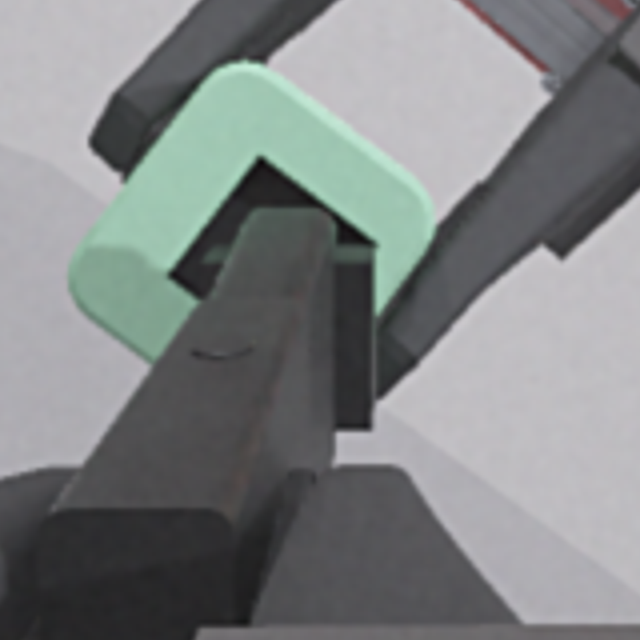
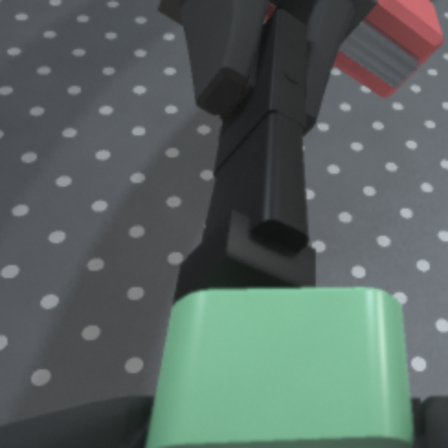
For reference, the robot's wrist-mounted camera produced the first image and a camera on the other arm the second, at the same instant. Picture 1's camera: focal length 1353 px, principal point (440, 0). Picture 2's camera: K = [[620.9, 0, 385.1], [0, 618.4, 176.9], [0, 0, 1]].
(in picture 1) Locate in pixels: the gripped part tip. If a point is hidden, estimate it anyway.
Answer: (295, 323)
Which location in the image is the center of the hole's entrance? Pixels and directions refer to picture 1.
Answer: (273, 260)
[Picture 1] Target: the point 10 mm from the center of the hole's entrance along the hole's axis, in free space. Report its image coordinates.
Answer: (267, 270)
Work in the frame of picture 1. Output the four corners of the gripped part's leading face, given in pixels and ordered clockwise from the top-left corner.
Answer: (219, 248), (371, 247), (371, 399), (219, 400)
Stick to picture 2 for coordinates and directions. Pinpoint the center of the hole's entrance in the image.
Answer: (274, 343)
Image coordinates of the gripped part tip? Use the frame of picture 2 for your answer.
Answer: (243, 300)
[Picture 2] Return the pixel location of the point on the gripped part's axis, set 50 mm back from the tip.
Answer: (261, 116)
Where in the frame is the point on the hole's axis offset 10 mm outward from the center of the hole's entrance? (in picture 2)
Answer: (278, 286)
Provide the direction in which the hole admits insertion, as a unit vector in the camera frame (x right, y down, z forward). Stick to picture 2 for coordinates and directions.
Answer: [0.06, 0.75, -0.66]
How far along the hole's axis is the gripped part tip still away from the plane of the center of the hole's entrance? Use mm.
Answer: 9.2 mm
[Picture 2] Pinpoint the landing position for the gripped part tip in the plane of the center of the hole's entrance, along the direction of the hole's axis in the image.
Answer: (238, 352)
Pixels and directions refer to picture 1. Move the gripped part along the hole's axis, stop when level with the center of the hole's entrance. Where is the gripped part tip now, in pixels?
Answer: (298, 311)
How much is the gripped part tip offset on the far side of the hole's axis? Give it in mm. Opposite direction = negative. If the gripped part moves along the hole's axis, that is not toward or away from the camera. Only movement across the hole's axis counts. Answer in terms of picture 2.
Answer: 3.4
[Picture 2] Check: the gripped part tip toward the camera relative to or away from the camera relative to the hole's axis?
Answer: away
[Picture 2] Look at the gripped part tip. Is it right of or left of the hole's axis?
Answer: left
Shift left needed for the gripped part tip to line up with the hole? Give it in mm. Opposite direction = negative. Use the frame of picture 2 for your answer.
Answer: -5.3
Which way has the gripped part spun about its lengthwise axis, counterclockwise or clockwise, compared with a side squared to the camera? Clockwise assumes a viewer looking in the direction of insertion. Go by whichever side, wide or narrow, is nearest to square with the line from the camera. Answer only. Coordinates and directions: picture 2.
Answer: counterclockwise
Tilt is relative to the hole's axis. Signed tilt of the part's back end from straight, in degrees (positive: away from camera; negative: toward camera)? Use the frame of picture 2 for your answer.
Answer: +6°
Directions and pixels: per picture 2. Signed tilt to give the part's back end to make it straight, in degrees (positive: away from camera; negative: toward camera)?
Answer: -6°
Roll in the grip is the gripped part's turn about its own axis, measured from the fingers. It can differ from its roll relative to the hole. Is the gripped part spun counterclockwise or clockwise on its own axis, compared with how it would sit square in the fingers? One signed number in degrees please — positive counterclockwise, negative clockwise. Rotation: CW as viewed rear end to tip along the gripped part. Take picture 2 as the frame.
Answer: 0
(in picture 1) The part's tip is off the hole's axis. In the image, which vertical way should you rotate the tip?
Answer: Down
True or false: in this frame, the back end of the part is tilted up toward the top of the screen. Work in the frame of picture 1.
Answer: False
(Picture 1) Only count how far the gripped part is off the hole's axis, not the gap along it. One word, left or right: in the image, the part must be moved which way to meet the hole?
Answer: left
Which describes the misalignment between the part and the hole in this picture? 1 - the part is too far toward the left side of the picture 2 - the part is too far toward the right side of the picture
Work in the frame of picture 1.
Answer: 2
